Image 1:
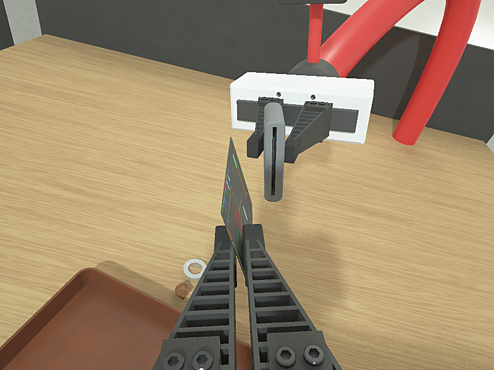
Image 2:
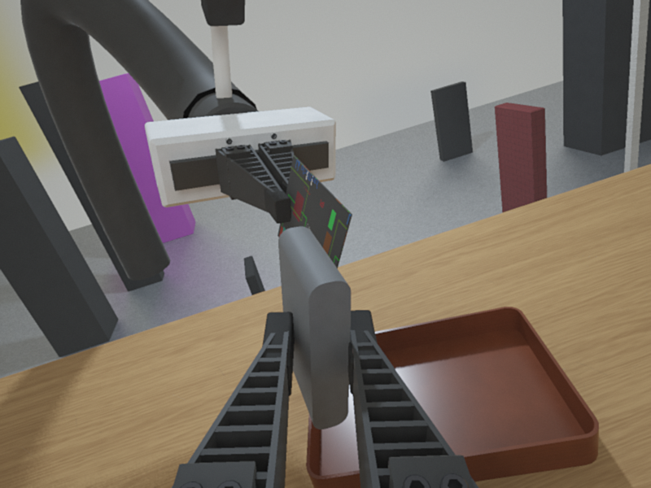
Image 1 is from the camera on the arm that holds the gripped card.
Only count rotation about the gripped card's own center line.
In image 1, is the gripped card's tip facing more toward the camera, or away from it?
Away
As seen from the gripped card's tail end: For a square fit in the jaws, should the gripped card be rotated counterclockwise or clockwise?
Clockwise
